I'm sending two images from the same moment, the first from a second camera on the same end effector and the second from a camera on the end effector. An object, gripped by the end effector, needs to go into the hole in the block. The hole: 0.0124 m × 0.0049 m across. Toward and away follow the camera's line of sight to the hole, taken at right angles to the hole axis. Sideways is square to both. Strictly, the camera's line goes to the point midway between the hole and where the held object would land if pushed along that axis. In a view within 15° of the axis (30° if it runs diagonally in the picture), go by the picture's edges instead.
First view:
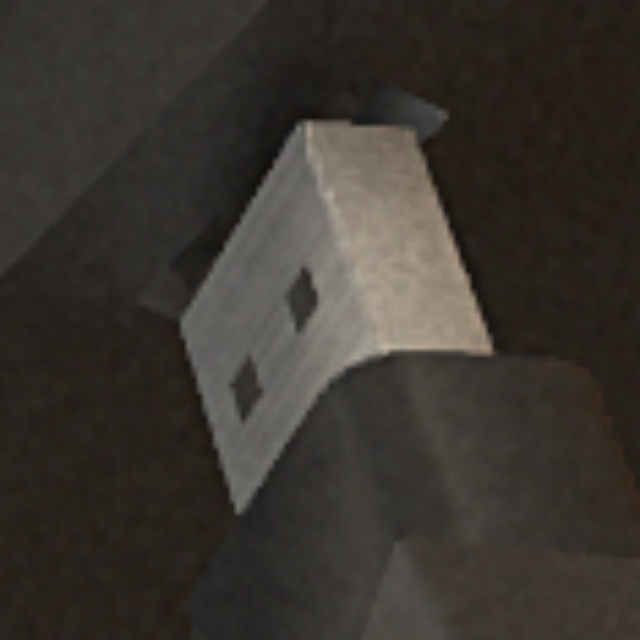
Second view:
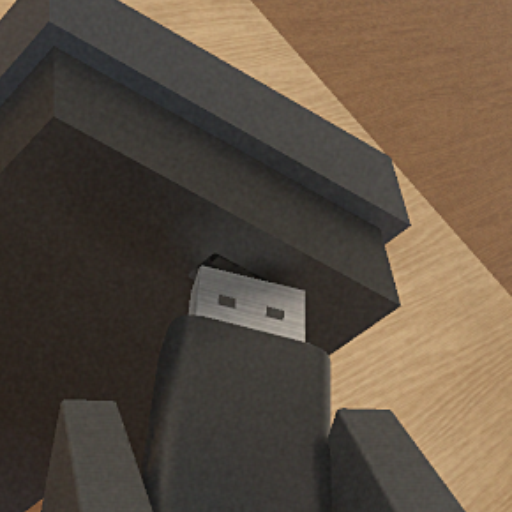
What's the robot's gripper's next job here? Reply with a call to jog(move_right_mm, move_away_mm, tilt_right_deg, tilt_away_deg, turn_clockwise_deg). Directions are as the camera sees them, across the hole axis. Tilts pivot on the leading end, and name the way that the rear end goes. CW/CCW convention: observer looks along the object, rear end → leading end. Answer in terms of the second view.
jog(-0.5, 0.5, 8, 8, 26)
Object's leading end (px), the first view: [292, 225]
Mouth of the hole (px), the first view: [290, 209]
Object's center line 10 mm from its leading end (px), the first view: [364, 444]
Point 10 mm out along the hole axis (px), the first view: [403, 391]
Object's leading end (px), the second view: [247, 291]
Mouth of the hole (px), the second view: [242, 286]
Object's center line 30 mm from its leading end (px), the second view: [233, 477]
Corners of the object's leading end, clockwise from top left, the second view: [200, 263], [306, 290], [294, 318], [190, 292]
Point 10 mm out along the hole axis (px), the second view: [251, 349]
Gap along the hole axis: 1.3 mm
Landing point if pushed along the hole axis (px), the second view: [246, 283]
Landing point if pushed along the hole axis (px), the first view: [277, 202]
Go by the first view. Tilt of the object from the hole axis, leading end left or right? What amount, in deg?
Right, 10.5°
